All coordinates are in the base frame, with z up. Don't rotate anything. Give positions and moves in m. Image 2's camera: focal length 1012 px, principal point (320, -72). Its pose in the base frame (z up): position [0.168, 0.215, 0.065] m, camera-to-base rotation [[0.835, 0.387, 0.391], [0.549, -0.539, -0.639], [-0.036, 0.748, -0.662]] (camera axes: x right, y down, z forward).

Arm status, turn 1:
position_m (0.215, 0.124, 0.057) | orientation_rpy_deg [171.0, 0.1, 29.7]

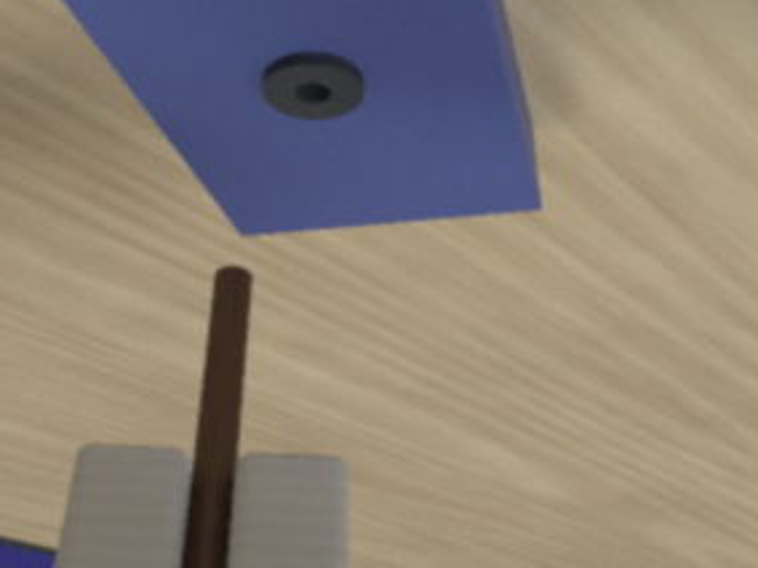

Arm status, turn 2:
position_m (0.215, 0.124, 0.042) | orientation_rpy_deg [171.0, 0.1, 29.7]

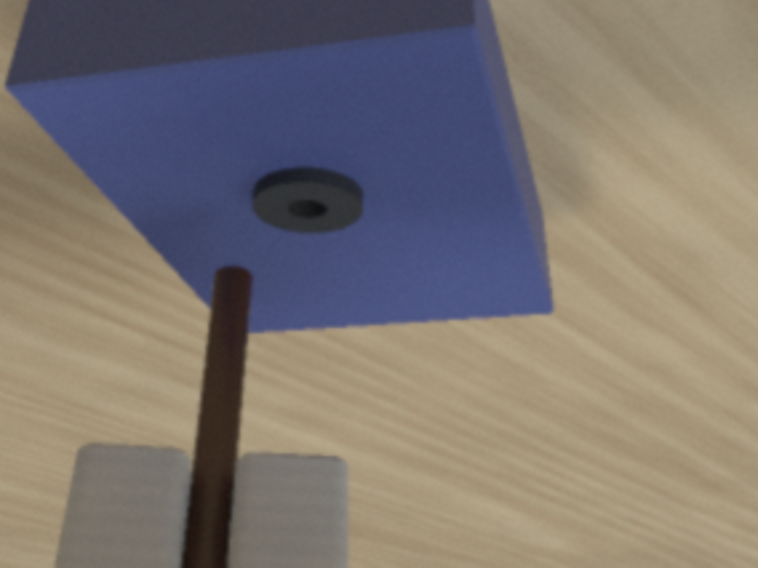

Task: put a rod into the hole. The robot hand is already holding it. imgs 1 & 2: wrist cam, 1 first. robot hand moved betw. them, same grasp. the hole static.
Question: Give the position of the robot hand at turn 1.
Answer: (0.215, 0.124, 0.057)

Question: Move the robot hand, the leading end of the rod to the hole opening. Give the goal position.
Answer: (0.220, 0.131, 0.036)

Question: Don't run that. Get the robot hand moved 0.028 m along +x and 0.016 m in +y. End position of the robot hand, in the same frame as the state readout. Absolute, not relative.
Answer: (0.243, 0.140, 0.042)

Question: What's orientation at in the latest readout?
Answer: [171.0, 0.1, 29.7]
